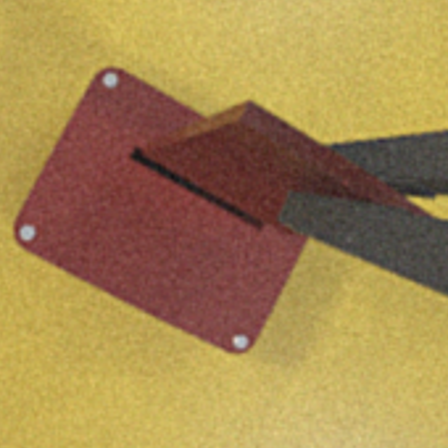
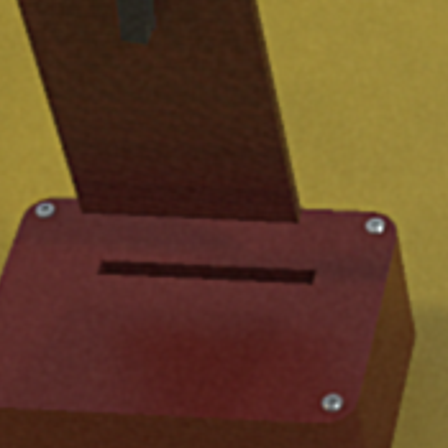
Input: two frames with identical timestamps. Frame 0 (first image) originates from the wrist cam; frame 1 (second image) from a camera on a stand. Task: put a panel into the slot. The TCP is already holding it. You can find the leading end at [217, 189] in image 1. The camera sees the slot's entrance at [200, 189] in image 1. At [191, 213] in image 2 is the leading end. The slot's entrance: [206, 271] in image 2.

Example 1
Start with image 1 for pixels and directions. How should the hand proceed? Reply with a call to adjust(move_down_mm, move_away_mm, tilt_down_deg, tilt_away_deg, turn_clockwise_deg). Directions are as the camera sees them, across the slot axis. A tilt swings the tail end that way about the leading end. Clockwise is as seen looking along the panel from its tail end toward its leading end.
adjust(0.1, -0.2, 0, 0, 0)
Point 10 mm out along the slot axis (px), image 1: [208, 189]
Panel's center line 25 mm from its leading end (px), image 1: [245, 188]
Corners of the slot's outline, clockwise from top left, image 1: [135, 145], [267, 219], [261, 231], [128, 157]
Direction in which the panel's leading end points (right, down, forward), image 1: [-0.18, 0.03, 0.98]
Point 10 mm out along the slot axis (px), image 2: [198, 242]
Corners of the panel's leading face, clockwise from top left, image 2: [85, 202], [302, 212], [298, 224], [81, 214]
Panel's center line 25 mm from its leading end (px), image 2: [171, 135]
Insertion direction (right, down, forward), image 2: [0.00, 0.65, 0.76]
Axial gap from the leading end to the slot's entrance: 0.0198 m
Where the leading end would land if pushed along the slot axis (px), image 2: [207, 271]
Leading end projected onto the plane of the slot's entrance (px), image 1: [200, 189]
